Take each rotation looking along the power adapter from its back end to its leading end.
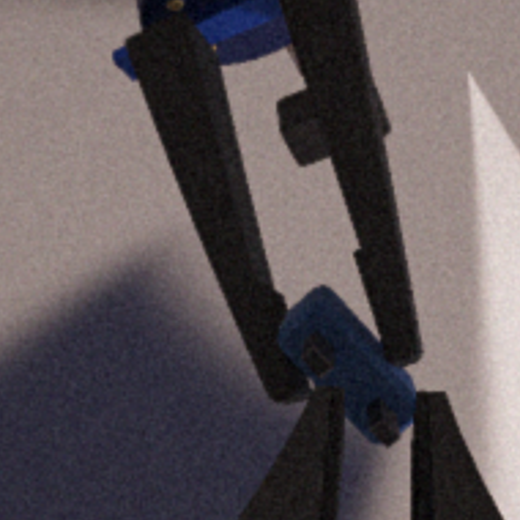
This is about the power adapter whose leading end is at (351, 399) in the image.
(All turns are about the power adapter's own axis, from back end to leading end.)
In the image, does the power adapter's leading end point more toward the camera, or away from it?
toward

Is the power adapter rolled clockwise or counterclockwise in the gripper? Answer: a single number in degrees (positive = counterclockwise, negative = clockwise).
-21
